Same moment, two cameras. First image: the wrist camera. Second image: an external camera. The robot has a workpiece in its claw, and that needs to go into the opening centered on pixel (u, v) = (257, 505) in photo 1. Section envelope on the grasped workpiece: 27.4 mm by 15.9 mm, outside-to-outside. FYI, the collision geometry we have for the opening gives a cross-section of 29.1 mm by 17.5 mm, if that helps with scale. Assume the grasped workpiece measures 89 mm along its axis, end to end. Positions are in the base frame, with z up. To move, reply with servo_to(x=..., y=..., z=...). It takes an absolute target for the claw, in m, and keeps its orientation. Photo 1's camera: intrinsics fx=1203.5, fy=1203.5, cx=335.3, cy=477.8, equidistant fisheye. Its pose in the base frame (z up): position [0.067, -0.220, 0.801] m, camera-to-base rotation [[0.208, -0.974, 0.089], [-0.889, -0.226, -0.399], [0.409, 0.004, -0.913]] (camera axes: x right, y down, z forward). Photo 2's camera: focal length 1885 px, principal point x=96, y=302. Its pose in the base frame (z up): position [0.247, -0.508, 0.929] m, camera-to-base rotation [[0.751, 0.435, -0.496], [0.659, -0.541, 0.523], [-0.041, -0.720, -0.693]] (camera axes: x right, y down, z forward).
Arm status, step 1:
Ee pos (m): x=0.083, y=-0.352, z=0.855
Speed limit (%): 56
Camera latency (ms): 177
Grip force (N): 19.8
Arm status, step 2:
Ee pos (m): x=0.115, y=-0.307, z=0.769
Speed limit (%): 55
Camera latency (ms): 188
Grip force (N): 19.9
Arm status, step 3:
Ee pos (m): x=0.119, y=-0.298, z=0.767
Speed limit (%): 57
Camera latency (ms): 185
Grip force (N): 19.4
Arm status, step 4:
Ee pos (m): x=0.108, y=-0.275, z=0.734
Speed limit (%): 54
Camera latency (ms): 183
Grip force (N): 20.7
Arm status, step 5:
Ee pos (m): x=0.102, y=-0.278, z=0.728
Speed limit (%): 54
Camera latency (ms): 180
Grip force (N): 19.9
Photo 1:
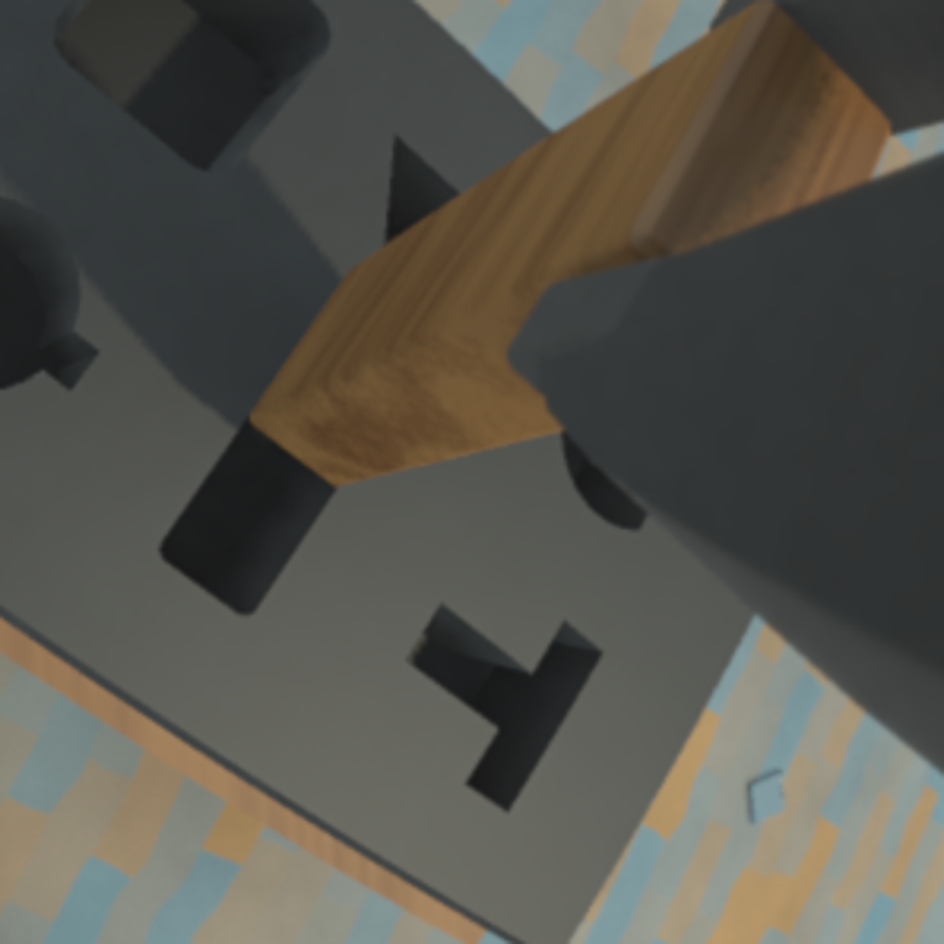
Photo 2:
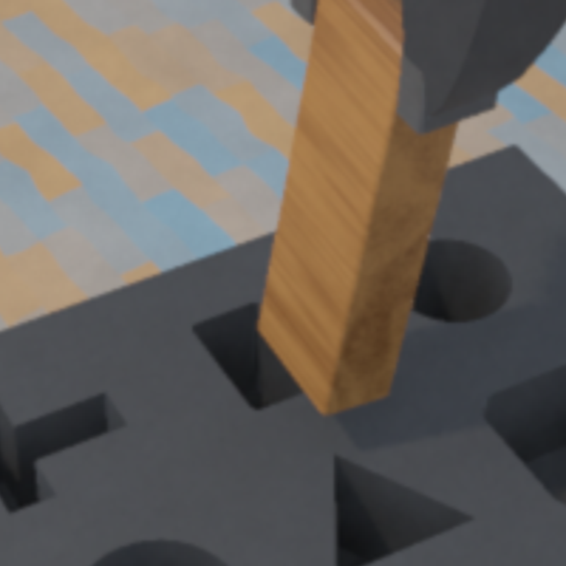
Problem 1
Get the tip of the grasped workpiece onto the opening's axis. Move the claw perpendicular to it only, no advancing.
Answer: servo_to(x=0.083, y=-0.274, z=0.728)
